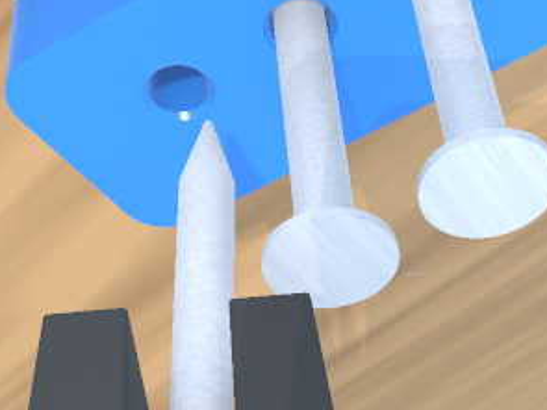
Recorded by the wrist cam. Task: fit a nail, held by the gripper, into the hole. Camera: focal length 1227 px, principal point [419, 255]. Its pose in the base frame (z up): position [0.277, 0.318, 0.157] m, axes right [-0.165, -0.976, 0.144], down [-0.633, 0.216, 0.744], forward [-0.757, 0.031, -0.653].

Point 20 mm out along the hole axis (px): [182, 235]
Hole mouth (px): [178, 92]
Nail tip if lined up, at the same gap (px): [180, 138]

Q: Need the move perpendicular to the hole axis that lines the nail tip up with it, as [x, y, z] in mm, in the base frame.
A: [-1.1, 3.2, 0.0]
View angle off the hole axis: 41°
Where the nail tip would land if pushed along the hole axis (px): [206, 77]

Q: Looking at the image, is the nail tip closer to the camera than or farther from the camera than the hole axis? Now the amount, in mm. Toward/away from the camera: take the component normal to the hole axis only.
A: Closer, 2.0 mm

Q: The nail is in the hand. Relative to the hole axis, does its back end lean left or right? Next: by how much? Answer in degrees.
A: Left, 3°

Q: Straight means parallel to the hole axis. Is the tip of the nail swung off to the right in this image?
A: Yes.
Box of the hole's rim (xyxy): [147, 68, 210, 115]
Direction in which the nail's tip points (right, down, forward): [-0.08, -0.80, 0.59]
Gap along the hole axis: 6.9 mm

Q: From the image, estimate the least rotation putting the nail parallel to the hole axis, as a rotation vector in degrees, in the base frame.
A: [4, 4, 0]

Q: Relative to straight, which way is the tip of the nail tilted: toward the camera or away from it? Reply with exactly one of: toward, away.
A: toward

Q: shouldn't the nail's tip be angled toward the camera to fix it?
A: no
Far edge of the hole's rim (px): [179, 115]
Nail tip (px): [208, 123]

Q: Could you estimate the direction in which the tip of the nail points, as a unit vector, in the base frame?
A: [0.07, -0.07, -0.99]

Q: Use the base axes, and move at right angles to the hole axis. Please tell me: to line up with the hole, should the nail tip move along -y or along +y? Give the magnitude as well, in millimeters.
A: +y, 3.2 mm
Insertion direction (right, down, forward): [-0.14, -0.74, 0.65]
